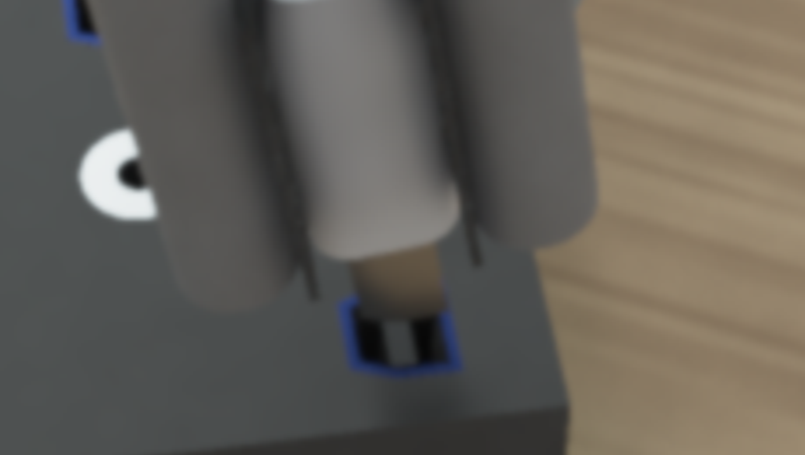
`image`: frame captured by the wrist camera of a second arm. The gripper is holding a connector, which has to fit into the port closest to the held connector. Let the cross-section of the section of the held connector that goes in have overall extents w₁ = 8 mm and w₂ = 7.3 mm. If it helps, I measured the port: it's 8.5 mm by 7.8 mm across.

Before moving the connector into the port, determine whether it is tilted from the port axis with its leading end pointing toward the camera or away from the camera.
away

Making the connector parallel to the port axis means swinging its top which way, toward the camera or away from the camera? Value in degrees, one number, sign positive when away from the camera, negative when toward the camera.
3

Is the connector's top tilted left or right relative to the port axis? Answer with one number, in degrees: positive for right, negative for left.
-8

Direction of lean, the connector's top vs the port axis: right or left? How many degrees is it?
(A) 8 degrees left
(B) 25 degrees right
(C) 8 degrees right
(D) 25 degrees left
A

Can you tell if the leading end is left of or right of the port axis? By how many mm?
0.0 mm

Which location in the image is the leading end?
(399, 284)

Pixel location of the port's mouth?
(398, 329)

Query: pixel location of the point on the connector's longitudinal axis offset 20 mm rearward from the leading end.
(367, 140)

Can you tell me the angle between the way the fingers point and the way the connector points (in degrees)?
0

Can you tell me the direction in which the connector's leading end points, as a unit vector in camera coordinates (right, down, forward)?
[0.16, 0.60, 0.79]

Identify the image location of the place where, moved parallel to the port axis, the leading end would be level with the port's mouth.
(398, 329)

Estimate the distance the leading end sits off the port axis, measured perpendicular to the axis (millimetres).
0.0
